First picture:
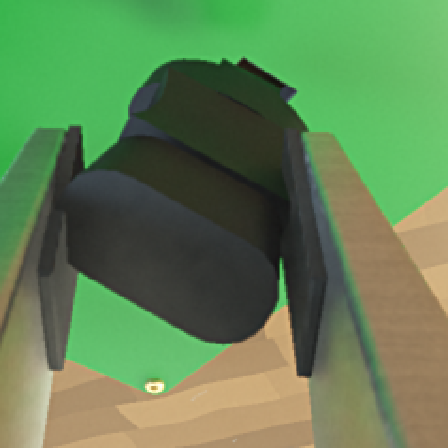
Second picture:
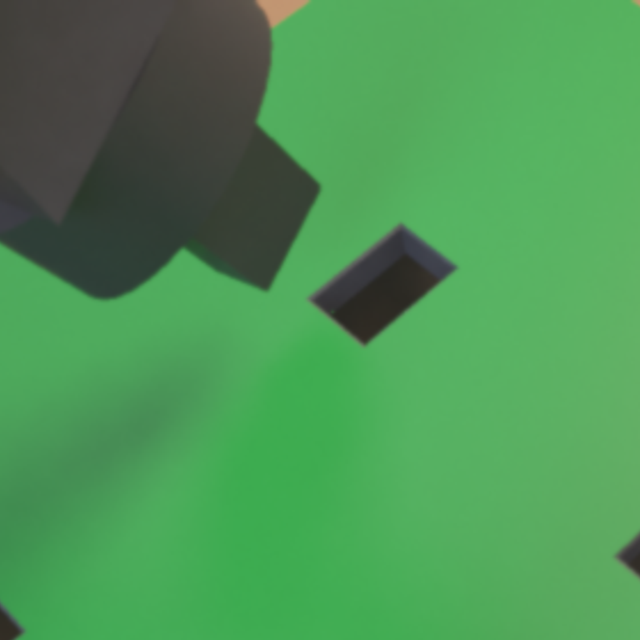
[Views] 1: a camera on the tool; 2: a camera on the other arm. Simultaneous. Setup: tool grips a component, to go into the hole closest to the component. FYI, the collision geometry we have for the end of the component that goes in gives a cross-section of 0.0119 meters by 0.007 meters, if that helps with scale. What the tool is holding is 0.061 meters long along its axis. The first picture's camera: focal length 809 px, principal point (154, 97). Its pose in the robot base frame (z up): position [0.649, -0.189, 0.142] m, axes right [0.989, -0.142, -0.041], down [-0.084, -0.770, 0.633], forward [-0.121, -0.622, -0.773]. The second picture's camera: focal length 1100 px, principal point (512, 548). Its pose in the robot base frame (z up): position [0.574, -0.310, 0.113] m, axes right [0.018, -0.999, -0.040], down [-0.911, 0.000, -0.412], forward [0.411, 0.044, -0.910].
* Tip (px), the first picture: (243, 88)
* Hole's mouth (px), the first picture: (256, 89)
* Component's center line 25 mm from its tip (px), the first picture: (219, 140)
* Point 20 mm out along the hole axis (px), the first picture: (262, 158)
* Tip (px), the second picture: (271, 231)
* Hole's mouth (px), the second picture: (382, 283)
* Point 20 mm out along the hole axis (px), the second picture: (351, 147)
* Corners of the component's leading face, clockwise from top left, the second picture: (273, 173), (321, 189), (269, 291), (222, 272)
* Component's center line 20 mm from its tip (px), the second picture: (132, 115)
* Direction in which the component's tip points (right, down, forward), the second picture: [0.39, 0.23, 0.89]
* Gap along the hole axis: 11 mm
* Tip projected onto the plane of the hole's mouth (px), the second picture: (296, 301)
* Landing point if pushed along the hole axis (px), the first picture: (241, 52)

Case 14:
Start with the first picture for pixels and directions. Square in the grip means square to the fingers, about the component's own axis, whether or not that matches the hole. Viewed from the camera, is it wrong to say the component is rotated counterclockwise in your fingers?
Yes

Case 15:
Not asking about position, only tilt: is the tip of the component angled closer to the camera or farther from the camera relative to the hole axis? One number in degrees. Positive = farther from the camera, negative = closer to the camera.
+20.6

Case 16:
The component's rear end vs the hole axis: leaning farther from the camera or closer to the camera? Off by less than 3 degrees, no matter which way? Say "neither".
Closer

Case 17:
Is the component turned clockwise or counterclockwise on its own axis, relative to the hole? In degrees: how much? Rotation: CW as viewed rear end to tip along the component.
12.7 degrees counterclockwise

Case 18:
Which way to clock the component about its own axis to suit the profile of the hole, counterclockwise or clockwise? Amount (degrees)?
12.7 degrees clockwise

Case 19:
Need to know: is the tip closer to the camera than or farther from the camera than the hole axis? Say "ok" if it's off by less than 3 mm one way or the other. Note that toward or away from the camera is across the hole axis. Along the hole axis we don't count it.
Closer

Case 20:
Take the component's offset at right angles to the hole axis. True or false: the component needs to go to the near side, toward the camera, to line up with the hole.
False
